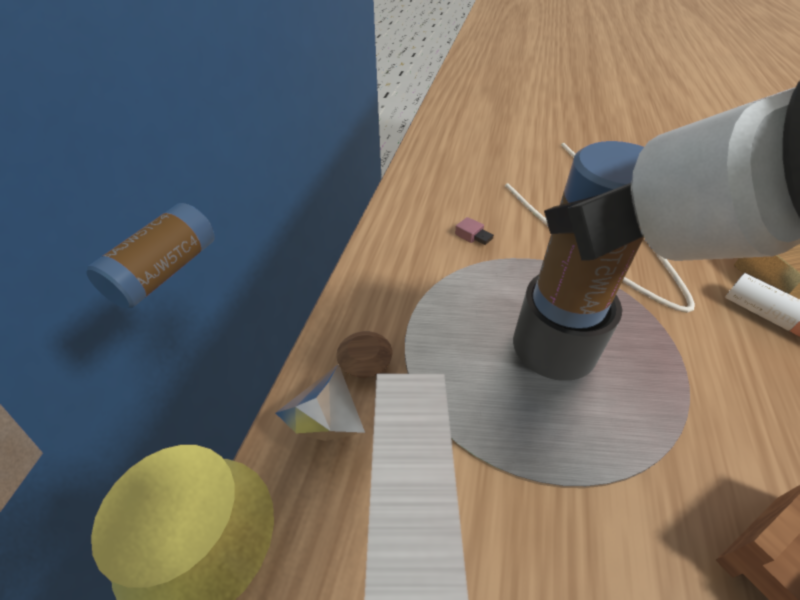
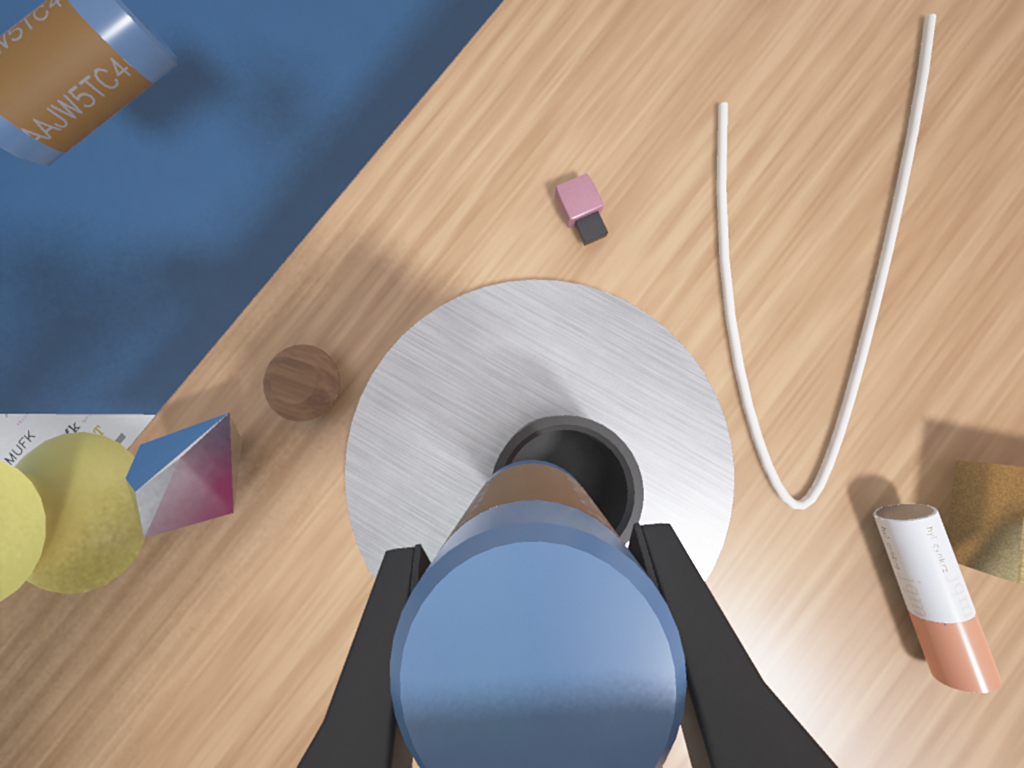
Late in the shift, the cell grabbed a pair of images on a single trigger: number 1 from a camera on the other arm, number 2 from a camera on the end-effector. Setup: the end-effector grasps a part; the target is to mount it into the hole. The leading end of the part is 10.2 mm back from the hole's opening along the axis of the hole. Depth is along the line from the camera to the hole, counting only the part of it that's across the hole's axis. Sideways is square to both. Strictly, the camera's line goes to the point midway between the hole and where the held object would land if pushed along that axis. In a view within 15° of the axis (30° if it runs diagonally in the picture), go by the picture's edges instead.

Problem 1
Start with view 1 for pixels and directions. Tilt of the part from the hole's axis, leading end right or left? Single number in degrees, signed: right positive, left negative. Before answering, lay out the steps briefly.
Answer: Leading end at (568, 302)
50 mm back along its center line: (596, 231)
If it were straight, that would be at (597, 231)
The difference has a component of 0.4 px left
At about 2.24 px/mm, that's 0.4 / 2.24 = 0.2 mm
Its back end leans asin(0.2 / 50) = 0° that way
=> 0
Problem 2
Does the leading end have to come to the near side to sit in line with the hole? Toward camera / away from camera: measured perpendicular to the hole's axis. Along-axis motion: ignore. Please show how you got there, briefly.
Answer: Leading end at (568, 302), hole at (573, 300)
Gap along the axis ≈ 10.2 mm
Pushed straight in, it lands at (563, 315)
Its miss has a component of 17.0 px to the near side
Scale that way ≈ 1.19 px/mm
Offset = 17.0 / 1.19 = 14.3 mm
=> no
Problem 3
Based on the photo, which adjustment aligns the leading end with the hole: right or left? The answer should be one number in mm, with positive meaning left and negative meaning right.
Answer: -1.7
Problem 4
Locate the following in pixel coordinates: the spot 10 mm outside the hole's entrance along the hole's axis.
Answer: (578, 288)
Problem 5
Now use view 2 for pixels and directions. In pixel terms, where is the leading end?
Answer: (532, 519)
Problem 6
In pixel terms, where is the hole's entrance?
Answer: (566, 492)
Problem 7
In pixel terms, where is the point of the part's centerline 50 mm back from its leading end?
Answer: (533, 575)
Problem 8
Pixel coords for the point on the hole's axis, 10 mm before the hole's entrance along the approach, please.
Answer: (569, 497)
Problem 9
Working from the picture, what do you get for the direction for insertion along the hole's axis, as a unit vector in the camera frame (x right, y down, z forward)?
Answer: [0.03, 0.08, 1.00]
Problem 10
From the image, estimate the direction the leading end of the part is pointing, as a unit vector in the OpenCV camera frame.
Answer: [0.04, 0.08, 1.00]
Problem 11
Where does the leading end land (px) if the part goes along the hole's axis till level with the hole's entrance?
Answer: (531, 512)
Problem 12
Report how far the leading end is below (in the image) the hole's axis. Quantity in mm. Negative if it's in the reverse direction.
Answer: 7.1
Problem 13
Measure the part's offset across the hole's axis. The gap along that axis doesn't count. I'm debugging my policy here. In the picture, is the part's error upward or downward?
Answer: Downward
